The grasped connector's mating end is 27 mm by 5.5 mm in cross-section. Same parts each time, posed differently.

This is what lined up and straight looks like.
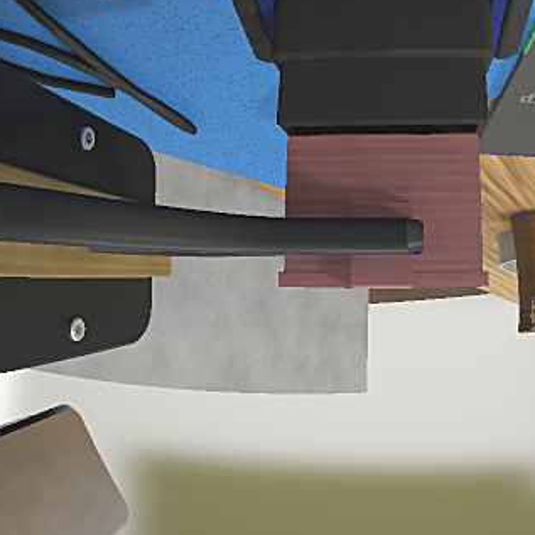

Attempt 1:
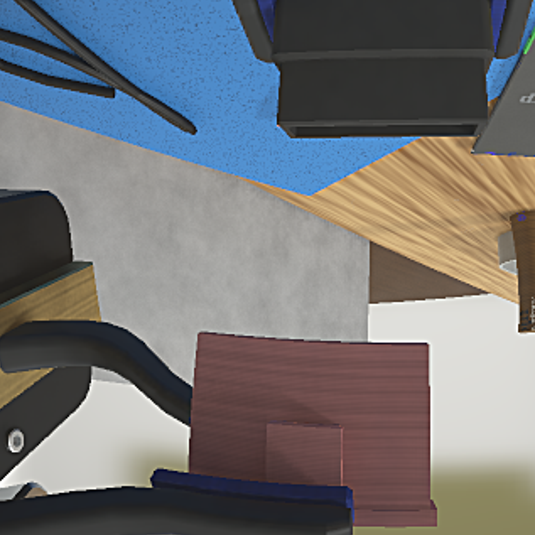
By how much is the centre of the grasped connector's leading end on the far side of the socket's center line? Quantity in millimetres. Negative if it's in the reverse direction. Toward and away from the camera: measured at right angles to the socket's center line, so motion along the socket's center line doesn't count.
-10.0
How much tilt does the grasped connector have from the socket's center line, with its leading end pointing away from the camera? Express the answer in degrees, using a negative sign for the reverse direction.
+17
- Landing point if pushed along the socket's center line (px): [316, 108]

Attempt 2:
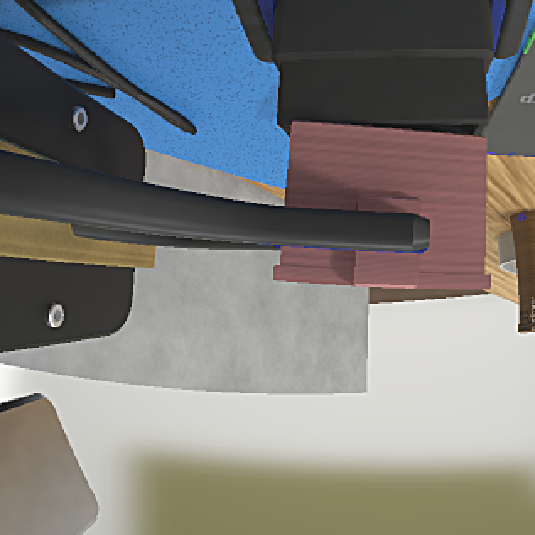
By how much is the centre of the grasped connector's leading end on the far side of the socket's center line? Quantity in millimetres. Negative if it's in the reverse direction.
-2.1
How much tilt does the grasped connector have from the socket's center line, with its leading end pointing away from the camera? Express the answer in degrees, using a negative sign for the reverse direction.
+1
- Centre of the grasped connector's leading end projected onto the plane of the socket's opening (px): [388, 126]
